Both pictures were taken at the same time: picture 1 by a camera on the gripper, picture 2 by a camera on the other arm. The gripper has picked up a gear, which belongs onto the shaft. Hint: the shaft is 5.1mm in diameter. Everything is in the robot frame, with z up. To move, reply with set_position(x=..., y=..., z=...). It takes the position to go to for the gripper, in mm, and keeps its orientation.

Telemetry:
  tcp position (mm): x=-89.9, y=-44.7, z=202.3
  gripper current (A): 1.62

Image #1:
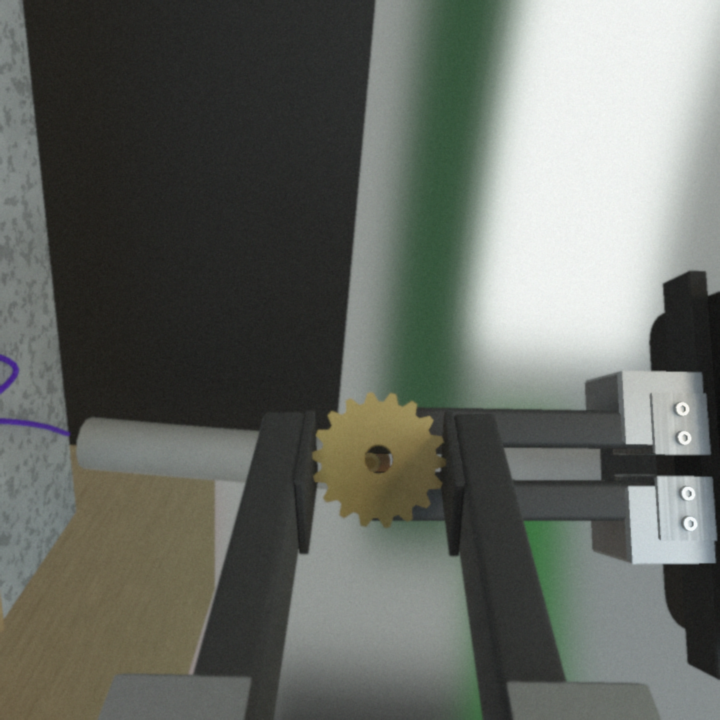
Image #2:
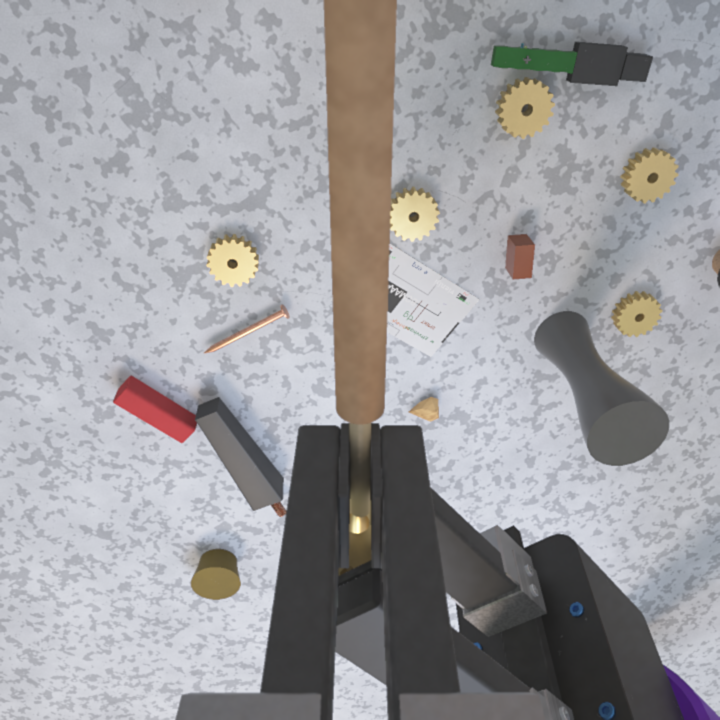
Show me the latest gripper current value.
1.62 A
